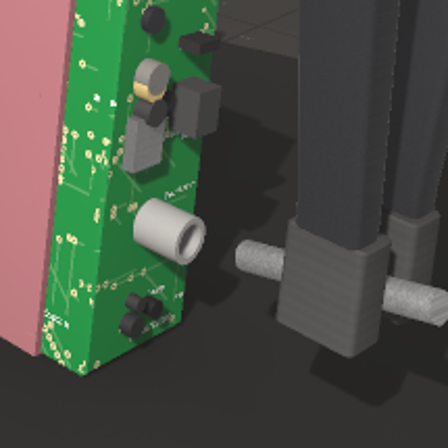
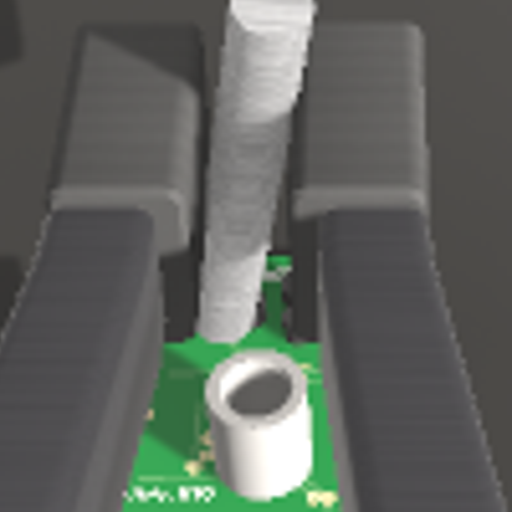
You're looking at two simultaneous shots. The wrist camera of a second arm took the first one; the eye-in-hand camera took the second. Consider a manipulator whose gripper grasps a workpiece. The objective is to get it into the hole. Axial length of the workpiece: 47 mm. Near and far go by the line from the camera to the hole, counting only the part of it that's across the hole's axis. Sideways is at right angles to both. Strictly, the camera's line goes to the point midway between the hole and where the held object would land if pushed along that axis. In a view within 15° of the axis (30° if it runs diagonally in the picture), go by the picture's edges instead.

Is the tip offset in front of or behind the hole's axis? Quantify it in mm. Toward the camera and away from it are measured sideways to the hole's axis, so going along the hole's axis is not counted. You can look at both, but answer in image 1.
Behind, 1 mm
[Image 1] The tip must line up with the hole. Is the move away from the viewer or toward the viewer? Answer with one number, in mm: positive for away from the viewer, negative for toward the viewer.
-1
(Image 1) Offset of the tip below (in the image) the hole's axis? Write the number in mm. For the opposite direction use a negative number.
-2
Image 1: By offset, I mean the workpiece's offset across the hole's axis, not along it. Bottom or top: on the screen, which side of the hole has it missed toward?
top
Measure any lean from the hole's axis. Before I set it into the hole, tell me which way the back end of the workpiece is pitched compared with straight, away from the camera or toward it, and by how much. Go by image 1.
Toward the camera by 16°
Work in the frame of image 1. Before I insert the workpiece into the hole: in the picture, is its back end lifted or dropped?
Lifted
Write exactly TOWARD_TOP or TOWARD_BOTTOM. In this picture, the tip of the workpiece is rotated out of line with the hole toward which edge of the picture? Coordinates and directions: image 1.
TOWARD_BOTTOM
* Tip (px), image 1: (245, 255)
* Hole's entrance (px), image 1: (190, 241)
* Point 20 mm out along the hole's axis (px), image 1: (271, 280)
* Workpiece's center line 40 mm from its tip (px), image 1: (406, 298)
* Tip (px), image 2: (222, 314)
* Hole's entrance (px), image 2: (256, 388)
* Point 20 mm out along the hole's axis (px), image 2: (241, 244)
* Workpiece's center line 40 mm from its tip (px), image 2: (262, 63)
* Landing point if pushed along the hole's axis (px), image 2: (231, 398)
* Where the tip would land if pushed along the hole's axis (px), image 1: (197, 232)
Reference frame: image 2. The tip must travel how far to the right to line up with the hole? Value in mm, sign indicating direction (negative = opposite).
2
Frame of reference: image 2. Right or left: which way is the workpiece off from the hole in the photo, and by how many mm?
Left, 2 mm
